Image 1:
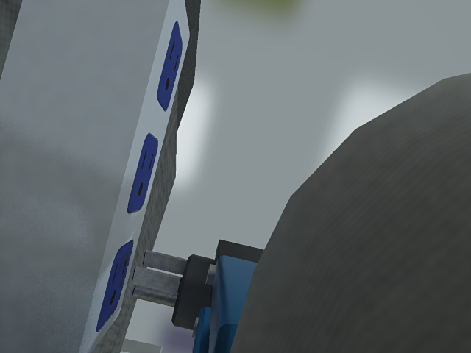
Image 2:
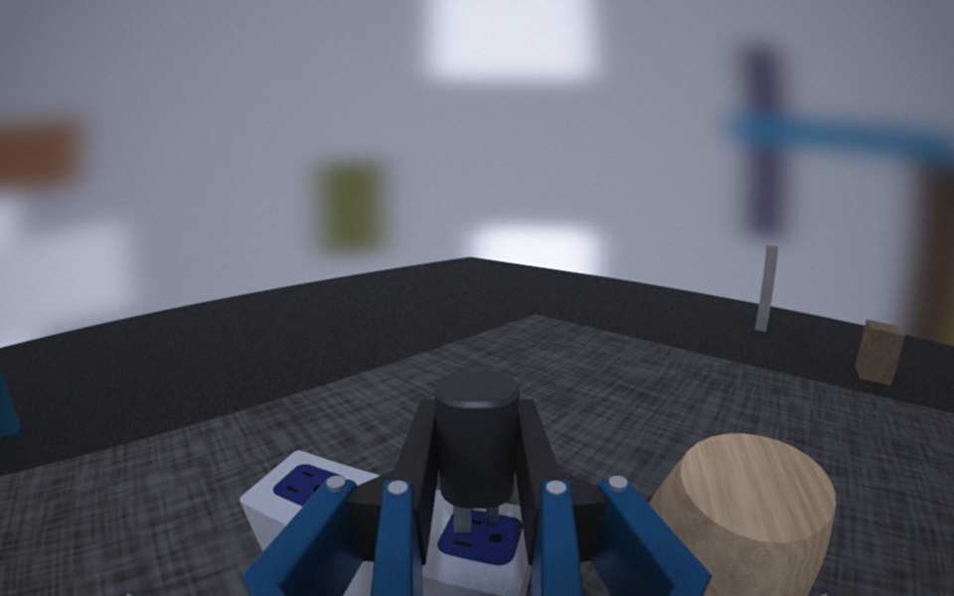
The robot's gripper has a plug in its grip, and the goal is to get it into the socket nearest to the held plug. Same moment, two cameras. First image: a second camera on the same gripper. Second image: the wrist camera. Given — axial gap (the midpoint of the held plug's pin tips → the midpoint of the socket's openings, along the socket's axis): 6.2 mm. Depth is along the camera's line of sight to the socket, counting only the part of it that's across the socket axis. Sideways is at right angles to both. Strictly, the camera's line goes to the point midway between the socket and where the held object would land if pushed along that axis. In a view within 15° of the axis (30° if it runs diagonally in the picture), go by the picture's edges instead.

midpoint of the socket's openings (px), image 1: [116, 282]
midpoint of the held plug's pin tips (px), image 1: [136, 277]
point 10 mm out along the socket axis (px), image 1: [143, 287]
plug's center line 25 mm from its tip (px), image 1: [201, 292]
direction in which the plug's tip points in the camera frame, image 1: [-0.97, -0.24, -0.04]
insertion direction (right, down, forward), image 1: [-0.97, -0.24, -0.06]
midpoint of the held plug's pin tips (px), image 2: [476, 519]
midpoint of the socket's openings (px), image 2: [481, 535]
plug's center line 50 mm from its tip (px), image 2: [477, 413]
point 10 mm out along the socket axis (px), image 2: [481, 518]
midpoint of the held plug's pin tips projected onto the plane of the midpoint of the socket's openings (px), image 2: [476, 529]
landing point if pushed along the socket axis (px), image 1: [120, 273]
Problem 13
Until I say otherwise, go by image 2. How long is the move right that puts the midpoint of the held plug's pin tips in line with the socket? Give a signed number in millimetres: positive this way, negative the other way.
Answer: 2
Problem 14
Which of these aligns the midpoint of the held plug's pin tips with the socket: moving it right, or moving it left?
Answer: right
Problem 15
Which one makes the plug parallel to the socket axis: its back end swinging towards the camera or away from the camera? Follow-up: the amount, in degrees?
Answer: away, 1.4 deg
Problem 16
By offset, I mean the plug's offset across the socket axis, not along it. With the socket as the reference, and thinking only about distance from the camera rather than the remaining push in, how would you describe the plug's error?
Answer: Further from the camera than the target
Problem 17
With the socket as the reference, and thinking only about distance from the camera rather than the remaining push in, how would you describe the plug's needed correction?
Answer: Closer to the camera
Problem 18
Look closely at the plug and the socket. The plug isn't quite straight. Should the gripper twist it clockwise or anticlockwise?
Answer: clockwise
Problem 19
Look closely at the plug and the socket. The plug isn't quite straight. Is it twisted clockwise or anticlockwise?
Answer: anticlockwise
